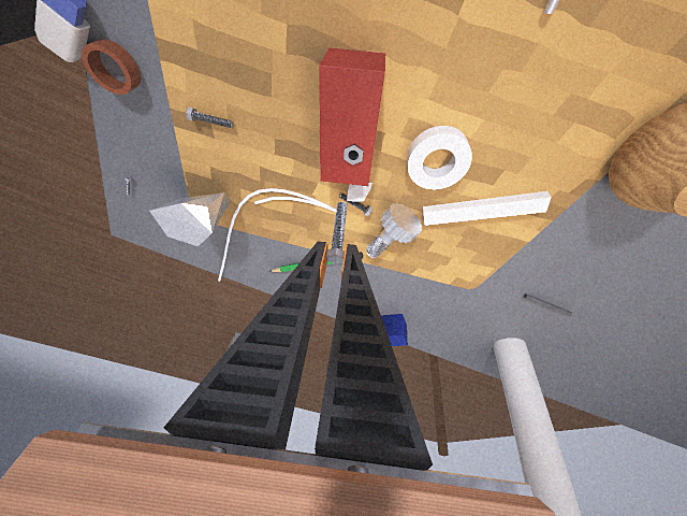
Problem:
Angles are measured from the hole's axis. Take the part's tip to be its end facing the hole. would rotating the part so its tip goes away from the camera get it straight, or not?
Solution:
yes
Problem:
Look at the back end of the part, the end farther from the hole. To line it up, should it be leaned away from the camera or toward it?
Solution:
Toward it
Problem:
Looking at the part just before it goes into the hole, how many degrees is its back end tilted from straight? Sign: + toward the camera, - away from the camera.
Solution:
-15°
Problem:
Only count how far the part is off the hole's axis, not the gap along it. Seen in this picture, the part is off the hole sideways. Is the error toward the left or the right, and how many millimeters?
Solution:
Toward the left, 2 mm
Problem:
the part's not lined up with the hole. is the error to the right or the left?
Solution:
to the left
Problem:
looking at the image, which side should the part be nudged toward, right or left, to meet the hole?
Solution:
right
